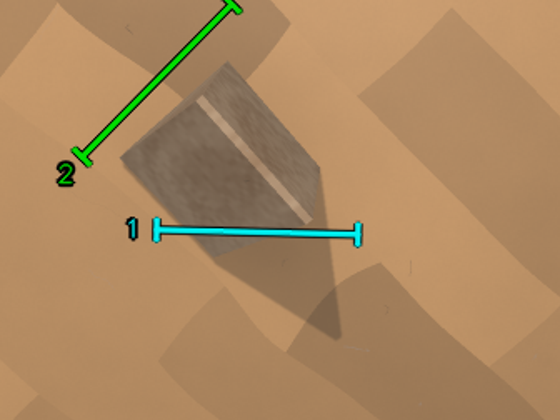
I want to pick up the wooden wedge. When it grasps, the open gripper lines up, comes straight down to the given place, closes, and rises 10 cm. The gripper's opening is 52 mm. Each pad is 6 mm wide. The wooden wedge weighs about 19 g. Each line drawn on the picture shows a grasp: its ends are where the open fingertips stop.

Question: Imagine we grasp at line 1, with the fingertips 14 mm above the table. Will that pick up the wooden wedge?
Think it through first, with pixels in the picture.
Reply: Open fingertips: [156, 229] and [357, 234]
Way in: clear.
The fingers overlap it by 11 mm from their tips.
They meet a corner or a slope.
That's too steep for friction to hold.
Answer: No
